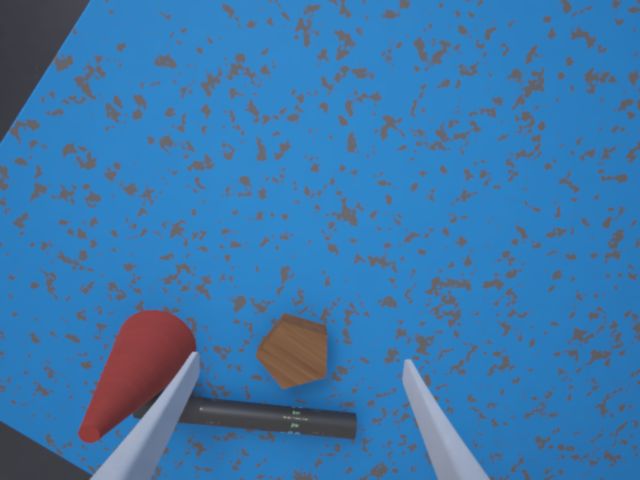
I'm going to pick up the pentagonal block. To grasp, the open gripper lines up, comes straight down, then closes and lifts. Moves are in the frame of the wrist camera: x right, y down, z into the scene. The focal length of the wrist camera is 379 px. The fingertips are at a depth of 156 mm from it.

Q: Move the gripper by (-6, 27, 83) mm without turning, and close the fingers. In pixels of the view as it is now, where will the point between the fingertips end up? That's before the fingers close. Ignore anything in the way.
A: (299, 365)

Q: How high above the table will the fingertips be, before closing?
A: 7 mm

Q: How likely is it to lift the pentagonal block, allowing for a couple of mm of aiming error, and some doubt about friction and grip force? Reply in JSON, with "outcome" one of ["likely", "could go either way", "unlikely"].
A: {"outcome": "likely"}

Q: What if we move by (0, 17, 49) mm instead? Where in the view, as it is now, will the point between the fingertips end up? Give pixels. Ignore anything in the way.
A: (306, 367)

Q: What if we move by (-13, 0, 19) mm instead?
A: (276, 352)
